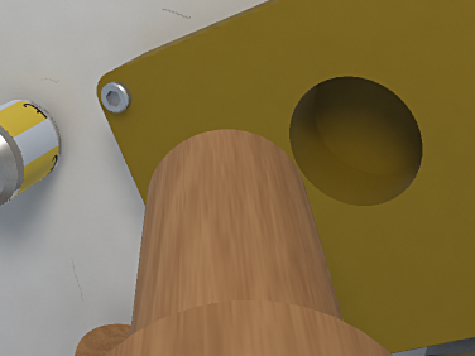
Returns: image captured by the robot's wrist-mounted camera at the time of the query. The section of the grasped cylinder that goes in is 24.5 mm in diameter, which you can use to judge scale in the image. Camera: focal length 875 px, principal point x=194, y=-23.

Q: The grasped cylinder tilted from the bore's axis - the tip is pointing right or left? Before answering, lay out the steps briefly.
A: Tip at x=226, y=205
30 mm back along its center line: x=235, y=320
If it were straight, that would be at x=133, y=304
The difference has a component of 95.9 px right
At about 7.79 px/mm, that's 95.9 / 7.79 = 12.3 mm
Its back end leans asin(12.3 / 30) = 24° that way, so its tip points left
=> Left
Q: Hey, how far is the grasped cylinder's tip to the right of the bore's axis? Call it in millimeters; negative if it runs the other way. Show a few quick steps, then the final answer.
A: Tip at x=226, y=205, bore at x=353, y=141
Gap along the axis ≈ 43.0 mm
Pushed straight in, it lands at x=309, y=117
Its miss has a component of 45.7 px left
Scale that way ≈ 5.07 px/mm
Offset = 45.7 / 5.07 = 9.0 mm
=> -9.0
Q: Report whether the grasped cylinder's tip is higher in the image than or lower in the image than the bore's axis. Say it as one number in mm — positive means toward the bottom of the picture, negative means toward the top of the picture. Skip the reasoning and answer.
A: -3.7
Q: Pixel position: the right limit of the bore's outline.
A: x=422, y=152
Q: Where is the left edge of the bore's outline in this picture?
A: x=289, y=131
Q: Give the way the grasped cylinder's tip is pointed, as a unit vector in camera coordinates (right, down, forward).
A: [0.00, -0.20, 0.98]
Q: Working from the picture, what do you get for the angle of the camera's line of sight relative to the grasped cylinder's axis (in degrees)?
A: 26
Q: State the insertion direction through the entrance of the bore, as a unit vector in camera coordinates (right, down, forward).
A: [0.41, -0.17, 0.90]
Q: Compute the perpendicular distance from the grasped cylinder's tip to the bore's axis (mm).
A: 9.7
